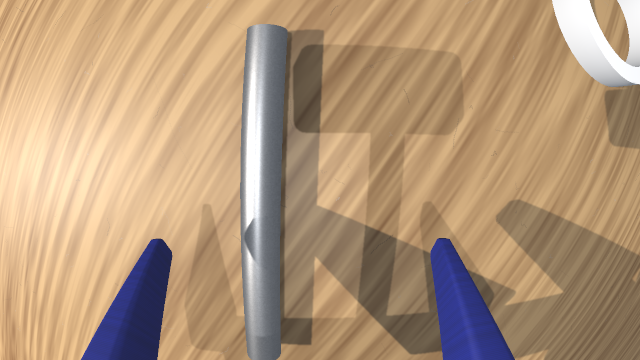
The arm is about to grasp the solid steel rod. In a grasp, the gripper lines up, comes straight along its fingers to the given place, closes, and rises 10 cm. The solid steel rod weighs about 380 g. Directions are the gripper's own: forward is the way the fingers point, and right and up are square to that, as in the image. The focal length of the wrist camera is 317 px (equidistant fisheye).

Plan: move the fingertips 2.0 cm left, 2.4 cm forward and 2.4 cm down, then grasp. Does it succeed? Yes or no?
Yes
